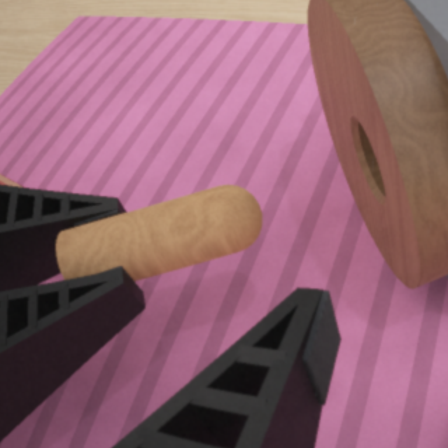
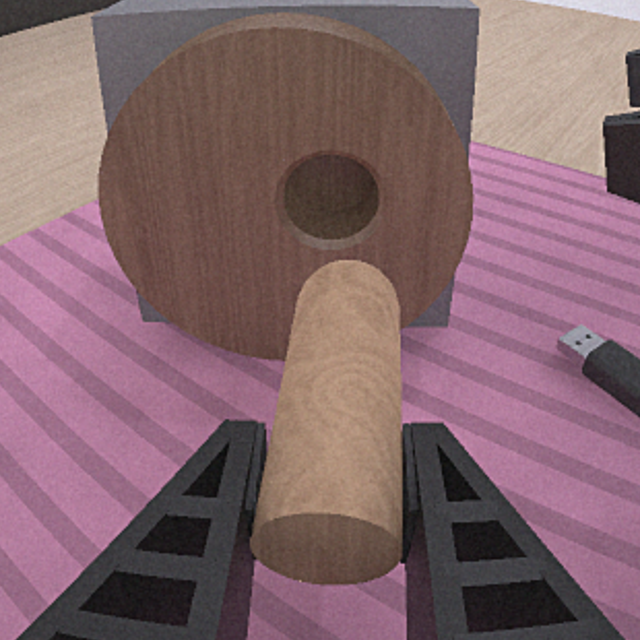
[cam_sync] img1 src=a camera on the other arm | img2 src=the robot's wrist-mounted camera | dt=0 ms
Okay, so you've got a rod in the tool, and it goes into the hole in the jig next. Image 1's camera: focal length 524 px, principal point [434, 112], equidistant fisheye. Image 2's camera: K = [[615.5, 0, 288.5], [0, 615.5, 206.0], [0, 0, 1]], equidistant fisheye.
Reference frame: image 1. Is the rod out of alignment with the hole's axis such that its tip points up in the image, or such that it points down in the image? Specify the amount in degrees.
2.4 deg down
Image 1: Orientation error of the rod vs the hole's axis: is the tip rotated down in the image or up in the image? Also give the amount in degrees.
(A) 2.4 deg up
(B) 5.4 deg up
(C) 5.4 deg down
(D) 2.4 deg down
D
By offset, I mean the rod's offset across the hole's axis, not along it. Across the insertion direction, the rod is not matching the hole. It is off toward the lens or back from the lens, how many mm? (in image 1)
Toward the lens, 2.8 mm.
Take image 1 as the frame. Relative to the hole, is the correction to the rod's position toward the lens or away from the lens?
Away from the lens
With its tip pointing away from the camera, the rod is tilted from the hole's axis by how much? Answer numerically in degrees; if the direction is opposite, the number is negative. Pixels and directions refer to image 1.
-2.1
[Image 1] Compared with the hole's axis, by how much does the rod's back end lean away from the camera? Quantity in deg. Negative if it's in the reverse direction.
2.1
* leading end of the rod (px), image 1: [260, 209]
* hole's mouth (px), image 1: [367, 161]
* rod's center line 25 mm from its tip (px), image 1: [180, 233]
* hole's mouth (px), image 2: [331, 202]
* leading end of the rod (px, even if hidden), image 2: [349, 282]
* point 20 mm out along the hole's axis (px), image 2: [330, 243]
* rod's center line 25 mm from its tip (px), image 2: [343, 365]
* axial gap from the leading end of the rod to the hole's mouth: 34.7 mm
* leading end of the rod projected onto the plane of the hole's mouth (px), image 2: [347, 202]
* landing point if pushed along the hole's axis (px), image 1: [372, 170]
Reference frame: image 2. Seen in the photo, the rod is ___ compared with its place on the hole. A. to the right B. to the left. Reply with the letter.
A
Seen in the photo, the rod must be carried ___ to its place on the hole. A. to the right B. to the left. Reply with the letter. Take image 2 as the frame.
B
